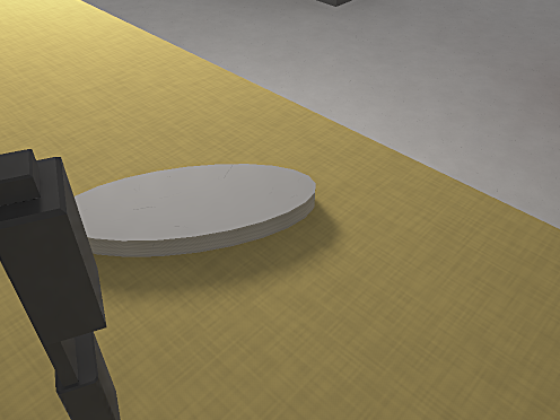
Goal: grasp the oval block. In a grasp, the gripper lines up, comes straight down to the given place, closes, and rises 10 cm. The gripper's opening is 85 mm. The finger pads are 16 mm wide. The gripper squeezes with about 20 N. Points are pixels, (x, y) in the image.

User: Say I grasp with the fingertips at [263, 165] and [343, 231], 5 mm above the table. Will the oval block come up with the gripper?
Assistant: No
